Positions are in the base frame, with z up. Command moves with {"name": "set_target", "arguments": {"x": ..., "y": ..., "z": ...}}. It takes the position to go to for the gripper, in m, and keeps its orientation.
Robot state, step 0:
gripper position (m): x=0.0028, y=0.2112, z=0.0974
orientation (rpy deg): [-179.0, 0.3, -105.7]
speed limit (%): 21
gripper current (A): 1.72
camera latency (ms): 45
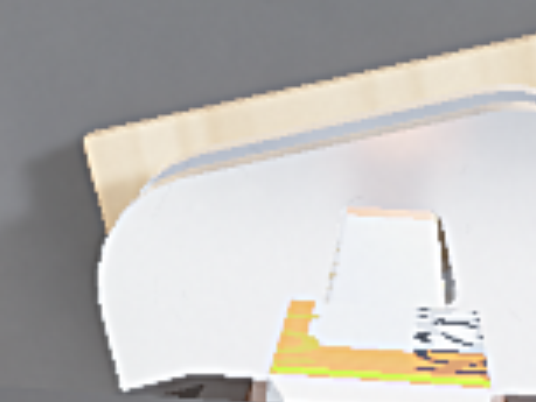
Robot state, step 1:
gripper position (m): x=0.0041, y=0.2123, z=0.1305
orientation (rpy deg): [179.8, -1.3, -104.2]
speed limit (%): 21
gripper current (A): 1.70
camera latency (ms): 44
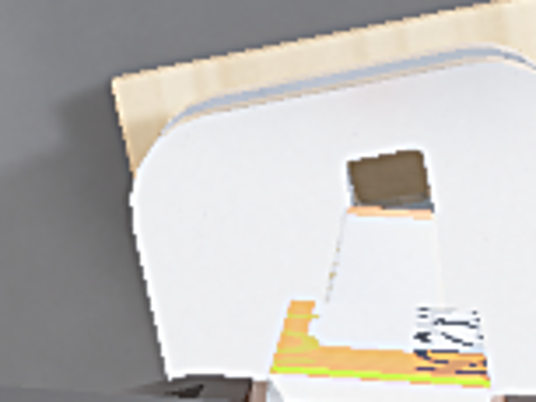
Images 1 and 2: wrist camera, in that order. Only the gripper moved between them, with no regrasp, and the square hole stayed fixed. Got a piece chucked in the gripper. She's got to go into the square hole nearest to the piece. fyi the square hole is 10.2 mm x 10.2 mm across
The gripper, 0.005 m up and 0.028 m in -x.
{"name": "set_target", "arguments": {"x": -0.0239, "y": 0.2123, "z": 0.1355}}
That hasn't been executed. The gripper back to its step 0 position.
{"name": "set_target", "arguments": {"x": 0.0028, "y": 0.2112, "z": 0.0974}}
